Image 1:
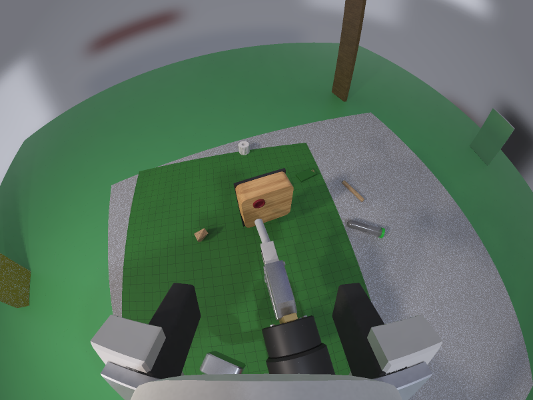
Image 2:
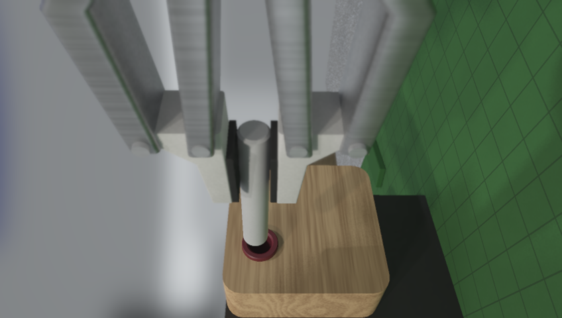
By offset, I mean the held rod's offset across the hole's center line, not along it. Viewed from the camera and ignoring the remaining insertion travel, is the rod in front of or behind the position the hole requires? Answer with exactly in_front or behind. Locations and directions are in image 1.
in_front
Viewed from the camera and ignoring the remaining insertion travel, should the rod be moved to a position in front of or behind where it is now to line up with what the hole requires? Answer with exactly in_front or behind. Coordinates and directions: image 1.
behind
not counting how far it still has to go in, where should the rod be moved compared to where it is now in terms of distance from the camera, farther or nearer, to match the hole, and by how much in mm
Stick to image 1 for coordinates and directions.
farther, 2.9 mm
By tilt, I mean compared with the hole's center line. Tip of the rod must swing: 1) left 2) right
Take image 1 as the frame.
1
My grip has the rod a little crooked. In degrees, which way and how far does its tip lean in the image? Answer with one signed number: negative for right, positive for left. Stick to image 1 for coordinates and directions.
-2°
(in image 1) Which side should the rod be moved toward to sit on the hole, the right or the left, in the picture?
right
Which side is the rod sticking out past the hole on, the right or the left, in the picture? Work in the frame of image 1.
left
